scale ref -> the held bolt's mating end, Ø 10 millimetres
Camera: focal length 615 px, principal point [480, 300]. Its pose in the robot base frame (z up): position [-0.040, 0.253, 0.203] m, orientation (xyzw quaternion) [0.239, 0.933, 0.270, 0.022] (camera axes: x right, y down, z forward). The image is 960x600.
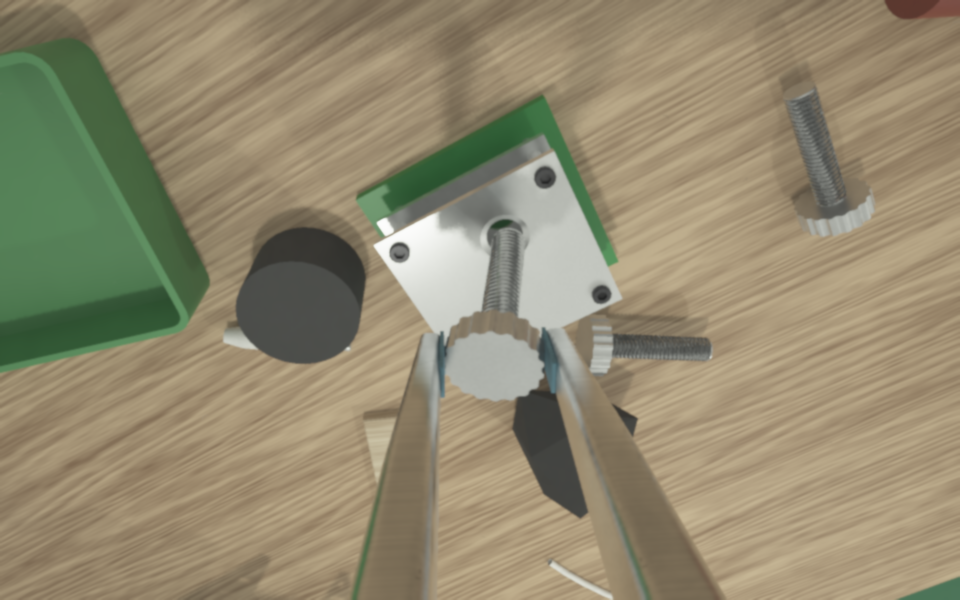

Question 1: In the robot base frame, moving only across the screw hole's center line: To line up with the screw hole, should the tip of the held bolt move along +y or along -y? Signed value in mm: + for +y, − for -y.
+1.1

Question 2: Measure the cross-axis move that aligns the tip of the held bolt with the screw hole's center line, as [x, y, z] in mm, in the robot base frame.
[1.0, 1.1, 0.0]

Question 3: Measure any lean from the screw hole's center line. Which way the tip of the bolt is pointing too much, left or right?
It points too much to the right.

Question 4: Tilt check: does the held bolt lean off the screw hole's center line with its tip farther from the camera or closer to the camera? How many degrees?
7° closer

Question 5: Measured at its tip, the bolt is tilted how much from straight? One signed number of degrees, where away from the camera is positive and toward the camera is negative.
-7°

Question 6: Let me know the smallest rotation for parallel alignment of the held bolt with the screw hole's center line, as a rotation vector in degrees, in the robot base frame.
[4, -15, 0]

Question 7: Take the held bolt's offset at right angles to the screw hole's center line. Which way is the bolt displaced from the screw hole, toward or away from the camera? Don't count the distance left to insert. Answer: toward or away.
toward

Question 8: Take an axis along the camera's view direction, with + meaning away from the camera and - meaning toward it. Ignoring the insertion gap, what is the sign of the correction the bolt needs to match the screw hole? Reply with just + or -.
+

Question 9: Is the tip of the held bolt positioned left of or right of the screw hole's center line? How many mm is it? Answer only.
0.8 mm right

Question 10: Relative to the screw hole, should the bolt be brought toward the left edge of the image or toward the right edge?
It should be brought toward the left edge.

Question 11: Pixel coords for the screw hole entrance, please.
[505, 238]

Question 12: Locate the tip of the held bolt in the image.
[508, 240]

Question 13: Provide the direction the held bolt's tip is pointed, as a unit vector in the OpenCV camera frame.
[0.11, -0.66, 0.74]

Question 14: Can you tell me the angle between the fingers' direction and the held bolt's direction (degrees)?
20

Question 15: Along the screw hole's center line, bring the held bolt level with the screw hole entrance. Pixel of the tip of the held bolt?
[506, 233]

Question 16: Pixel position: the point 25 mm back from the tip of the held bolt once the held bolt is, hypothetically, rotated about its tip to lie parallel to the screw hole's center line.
[521, 282]
